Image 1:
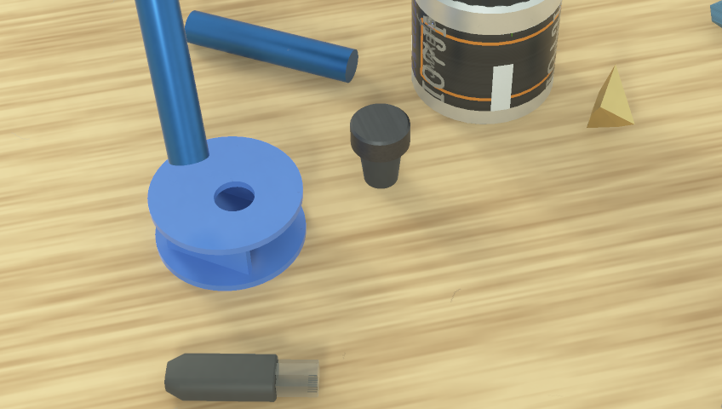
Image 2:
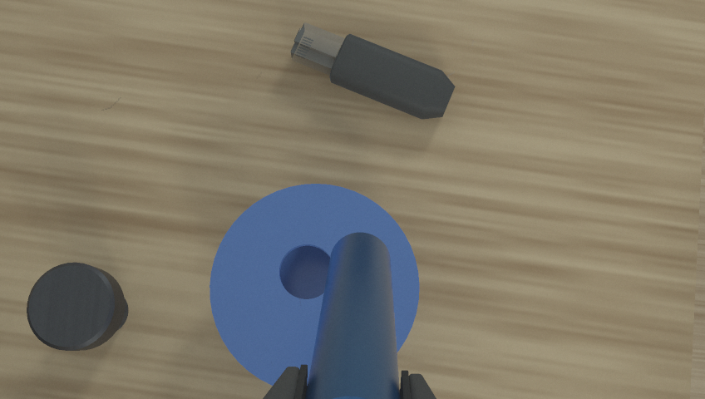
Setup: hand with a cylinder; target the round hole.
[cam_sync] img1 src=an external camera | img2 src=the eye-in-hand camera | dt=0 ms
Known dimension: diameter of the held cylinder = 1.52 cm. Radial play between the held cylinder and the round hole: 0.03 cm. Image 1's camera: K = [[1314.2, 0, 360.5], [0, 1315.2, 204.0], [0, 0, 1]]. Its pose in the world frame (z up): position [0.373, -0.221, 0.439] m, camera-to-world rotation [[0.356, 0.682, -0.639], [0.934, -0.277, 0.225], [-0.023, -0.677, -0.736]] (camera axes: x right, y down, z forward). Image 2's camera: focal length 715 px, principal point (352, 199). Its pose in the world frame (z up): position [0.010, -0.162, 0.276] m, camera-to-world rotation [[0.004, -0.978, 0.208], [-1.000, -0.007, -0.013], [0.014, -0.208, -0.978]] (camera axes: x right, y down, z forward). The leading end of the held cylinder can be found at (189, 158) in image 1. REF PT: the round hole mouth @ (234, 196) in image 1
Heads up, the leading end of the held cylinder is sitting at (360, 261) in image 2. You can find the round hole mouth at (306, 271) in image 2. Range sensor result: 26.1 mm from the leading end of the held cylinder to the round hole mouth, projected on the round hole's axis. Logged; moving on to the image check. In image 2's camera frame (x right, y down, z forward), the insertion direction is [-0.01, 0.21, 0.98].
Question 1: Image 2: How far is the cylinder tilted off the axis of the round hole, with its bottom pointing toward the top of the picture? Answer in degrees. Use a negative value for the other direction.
26
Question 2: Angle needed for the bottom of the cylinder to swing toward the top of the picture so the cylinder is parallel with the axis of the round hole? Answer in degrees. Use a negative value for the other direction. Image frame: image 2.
-26
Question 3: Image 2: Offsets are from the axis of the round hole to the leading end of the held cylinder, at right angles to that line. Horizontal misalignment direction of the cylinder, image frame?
right
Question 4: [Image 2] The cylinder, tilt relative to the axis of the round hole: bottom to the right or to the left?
Right
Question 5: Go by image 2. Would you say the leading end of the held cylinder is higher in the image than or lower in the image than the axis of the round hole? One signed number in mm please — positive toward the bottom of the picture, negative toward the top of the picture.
0.3
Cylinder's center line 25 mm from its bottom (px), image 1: (175, 93)
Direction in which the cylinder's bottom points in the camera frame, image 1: [0.14, 0.92, 0.36]
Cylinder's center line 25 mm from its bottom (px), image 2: (358, 299)
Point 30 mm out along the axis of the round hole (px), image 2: (300, 258)
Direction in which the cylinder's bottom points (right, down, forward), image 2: [0.03, -0.25, 0.97]
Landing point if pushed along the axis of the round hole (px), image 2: (357, 272)
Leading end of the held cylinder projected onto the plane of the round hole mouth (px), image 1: (197, 206)
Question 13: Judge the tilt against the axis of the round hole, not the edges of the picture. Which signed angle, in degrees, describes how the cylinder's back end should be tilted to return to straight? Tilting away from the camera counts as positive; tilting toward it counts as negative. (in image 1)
-26°
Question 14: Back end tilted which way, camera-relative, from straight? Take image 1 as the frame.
Away from the camera.
